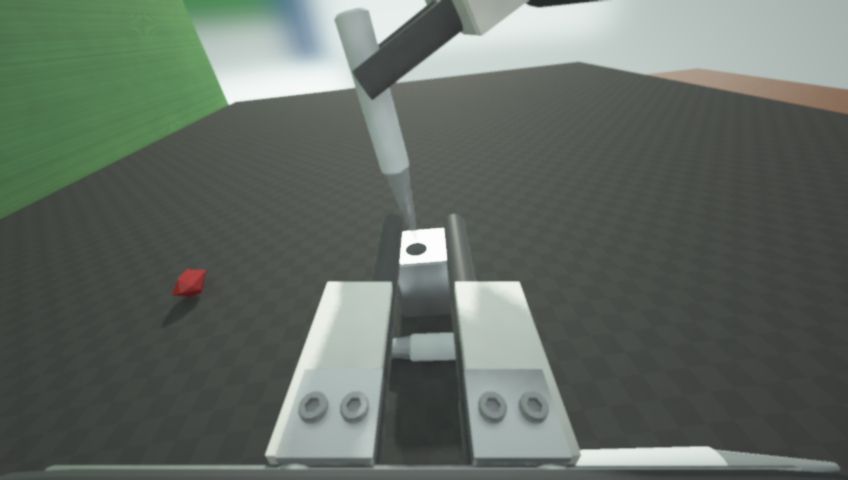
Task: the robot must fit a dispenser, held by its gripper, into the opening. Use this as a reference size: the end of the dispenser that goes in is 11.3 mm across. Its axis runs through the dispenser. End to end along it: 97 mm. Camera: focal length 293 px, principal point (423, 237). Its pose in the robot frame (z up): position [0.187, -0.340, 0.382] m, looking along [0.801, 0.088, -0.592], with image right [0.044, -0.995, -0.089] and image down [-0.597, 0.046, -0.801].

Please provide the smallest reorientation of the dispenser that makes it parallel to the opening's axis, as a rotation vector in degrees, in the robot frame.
[8, -4, 0]

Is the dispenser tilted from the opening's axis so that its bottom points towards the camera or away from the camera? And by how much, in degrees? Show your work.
If it were straight, the dispenser would be seen about 54° from end-on
It's seen about 59° from end-on
Its top leans 59 - 54 = 5° away from the camera, so its bottom points towards the camera
=> Towards, 5 degrees

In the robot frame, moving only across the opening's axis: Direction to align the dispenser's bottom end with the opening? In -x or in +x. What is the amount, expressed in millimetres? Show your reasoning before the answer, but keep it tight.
Move right ≈ -0.5 mm, along [0.14, -0.99, 0.00]
Move away from the camera ≈ 2.8 mm, along [0.99, 0.14, 0.00]
x: -0.5 × 0.14 + 2.8 × 0.99 = 2.7 mm
=> +x, 2.7 mm

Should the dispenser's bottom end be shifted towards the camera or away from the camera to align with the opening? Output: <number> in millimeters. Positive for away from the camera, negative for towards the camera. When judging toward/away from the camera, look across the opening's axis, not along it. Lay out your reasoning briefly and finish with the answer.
Bottom at (415, 238), opening at (416, 249)
Gap along the axis ≈ 9.2 mm
Pushed straight in, it lands at (417, 252)
Its miss has a component of 3.2 px towards the camera
Scale that way ≈ 1.14 px/mm
Offset = 3.2 / 1.14 = 2.8 mm
=> 2.8

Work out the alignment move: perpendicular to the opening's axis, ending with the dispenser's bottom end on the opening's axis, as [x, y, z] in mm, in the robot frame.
[2.7, 0.9, 0.0]

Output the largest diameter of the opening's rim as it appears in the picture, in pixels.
23 px

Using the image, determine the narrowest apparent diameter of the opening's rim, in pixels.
14 px

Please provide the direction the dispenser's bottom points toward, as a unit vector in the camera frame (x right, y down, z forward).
[0.22, 0.83, 0.51]
